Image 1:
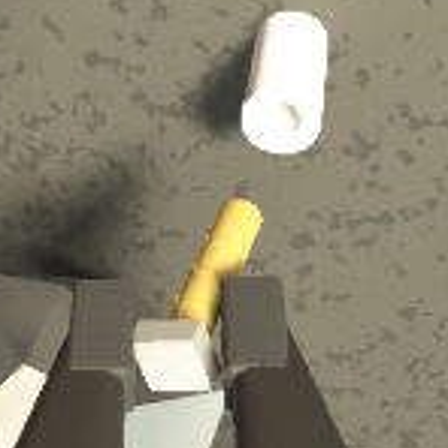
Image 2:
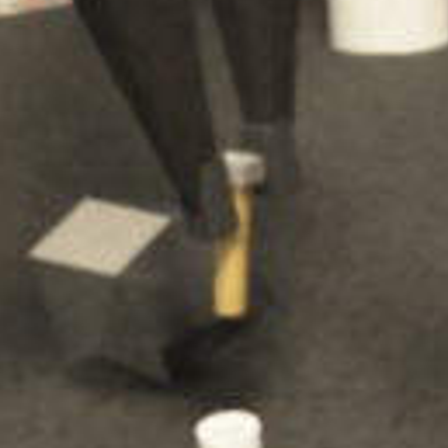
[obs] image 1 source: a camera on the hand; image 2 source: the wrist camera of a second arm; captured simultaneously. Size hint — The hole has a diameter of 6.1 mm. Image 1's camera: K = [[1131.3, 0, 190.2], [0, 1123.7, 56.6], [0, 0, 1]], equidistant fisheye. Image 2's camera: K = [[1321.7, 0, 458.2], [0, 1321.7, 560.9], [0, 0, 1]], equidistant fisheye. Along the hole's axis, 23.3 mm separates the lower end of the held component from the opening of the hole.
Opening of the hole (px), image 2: (227,428)
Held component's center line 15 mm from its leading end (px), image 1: (206,291)
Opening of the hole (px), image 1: (281,121)
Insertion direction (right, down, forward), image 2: [0.02, 0.82, 0.57]
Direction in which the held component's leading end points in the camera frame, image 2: [-0.09, 0.88, 0.46]
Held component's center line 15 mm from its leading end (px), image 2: (232,231)
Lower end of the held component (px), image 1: (240,216)
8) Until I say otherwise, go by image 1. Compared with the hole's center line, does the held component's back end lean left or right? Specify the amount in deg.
10° left
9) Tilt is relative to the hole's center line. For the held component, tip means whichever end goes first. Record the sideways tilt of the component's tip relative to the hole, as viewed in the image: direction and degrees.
Right, 10°
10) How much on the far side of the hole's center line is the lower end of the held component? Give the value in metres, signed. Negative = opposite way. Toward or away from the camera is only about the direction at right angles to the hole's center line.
-0.0004
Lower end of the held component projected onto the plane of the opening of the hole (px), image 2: (242,421)
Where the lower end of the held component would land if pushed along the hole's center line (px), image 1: (258,115)
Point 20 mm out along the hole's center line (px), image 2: (216,332)
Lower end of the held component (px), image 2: (230,310)
